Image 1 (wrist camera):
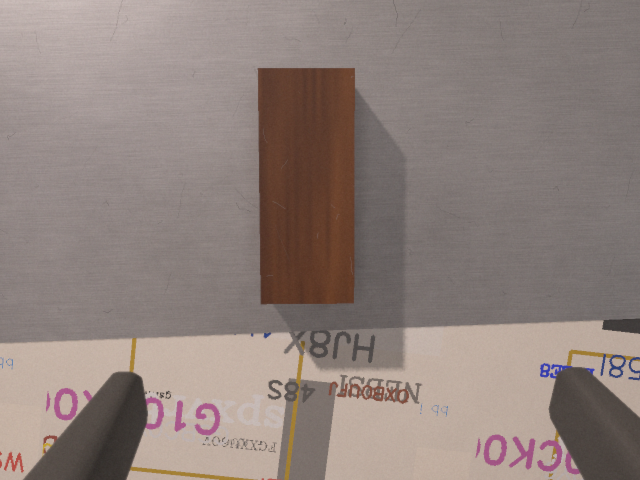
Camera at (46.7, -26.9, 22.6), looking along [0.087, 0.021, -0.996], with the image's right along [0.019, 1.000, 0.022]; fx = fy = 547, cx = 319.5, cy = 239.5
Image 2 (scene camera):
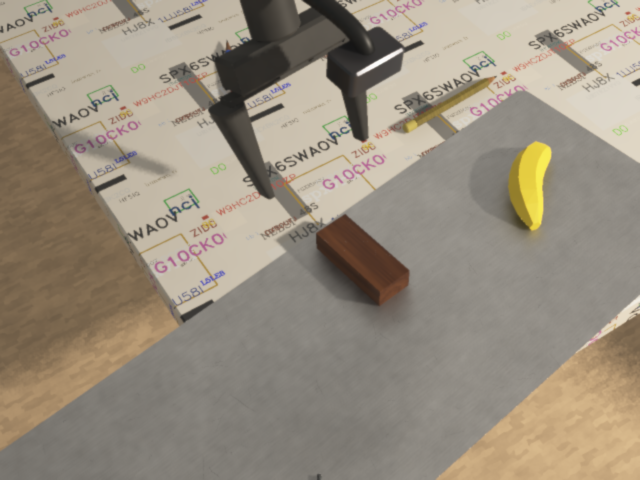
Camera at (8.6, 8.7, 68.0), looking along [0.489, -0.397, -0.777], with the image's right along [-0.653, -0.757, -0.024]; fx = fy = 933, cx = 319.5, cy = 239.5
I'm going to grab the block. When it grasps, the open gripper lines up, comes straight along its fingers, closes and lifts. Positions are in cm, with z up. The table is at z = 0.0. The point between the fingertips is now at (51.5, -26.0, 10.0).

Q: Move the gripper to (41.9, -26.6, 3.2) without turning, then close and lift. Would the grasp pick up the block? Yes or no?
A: No
